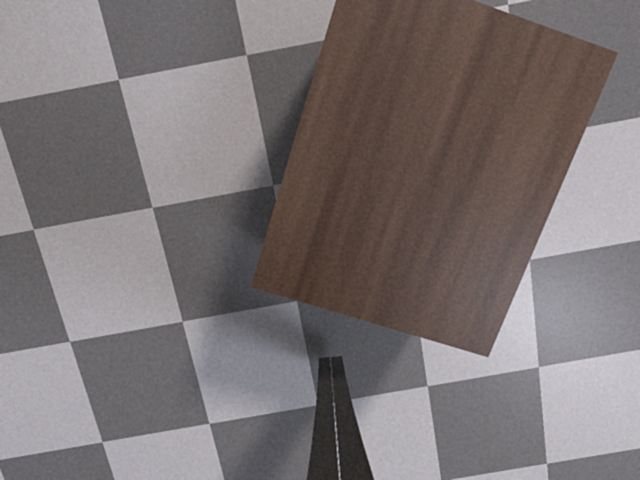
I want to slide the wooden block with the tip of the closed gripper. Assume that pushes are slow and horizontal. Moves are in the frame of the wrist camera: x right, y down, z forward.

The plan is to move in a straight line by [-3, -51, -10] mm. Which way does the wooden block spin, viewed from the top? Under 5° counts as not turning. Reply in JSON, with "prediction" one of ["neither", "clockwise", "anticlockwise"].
{"prediction": "clockwise"}
